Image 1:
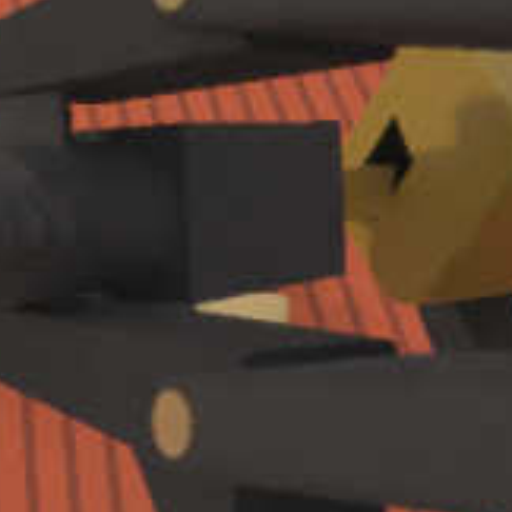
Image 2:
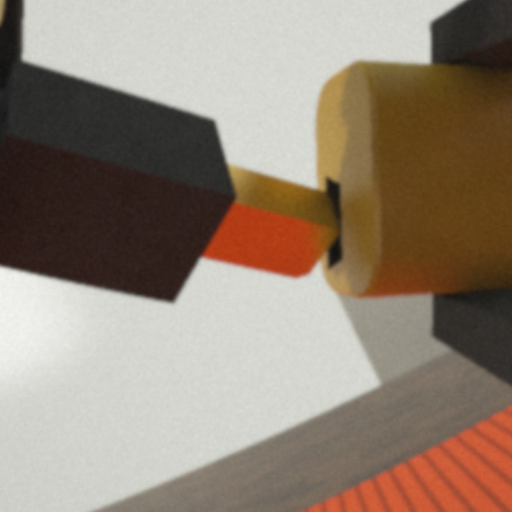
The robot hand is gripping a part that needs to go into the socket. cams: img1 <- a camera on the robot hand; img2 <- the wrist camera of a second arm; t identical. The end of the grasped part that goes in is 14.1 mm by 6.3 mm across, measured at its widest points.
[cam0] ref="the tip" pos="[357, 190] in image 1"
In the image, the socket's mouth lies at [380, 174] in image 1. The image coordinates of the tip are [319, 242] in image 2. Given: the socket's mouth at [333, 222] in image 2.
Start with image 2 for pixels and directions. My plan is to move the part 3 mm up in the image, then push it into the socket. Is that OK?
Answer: Not yet. Swing the part's tail end 13 degrees down in the image and 14 degrees away from the camera, pivoting on its tip. Turn it 43 degrees counterclockwise, as seen from its tail end. Then make that move, and slide it straight in.
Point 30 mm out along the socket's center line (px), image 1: [195, 179]
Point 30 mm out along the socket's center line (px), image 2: [136, 225]
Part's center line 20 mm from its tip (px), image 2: [200, 212]
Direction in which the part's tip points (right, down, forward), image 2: [0.84, 0.24, 0.48]
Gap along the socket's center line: 2 mm
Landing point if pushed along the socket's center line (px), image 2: [334, 241]
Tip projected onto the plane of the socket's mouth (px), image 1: [371, 190]
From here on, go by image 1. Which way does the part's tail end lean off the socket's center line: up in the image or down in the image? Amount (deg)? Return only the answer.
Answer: 1 degree down
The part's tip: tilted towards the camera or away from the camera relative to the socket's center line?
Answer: Away
